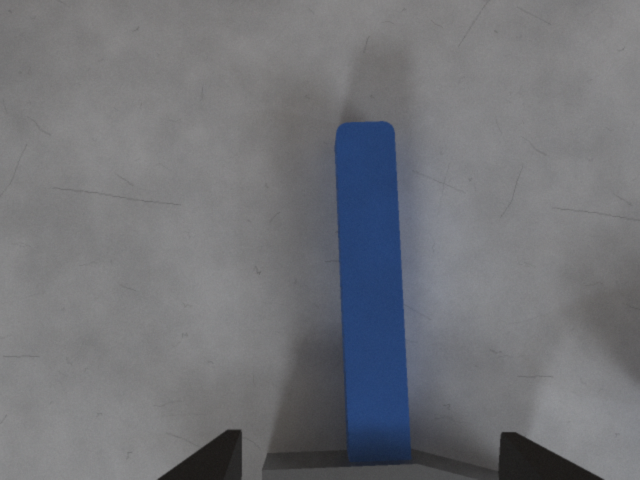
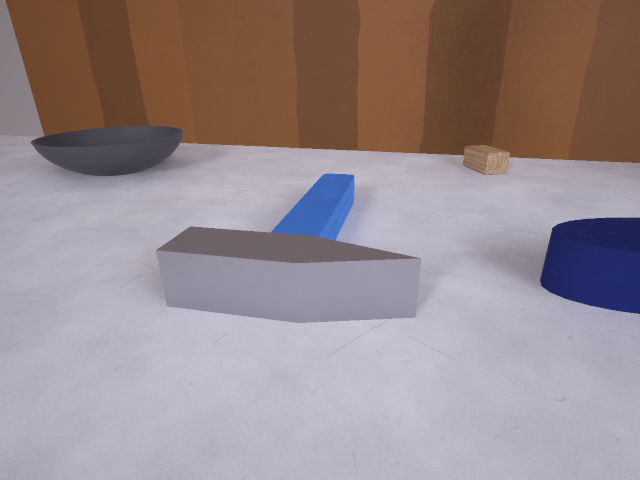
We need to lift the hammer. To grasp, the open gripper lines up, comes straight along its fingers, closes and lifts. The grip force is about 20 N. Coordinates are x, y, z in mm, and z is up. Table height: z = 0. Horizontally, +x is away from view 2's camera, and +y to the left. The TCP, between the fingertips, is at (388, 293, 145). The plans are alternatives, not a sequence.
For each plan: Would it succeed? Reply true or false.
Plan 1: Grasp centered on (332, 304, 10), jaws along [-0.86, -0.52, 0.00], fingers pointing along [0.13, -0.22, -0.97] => false
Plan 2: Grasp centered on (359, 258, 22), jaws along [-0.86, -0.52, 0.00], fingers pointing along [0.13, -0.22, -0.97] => false
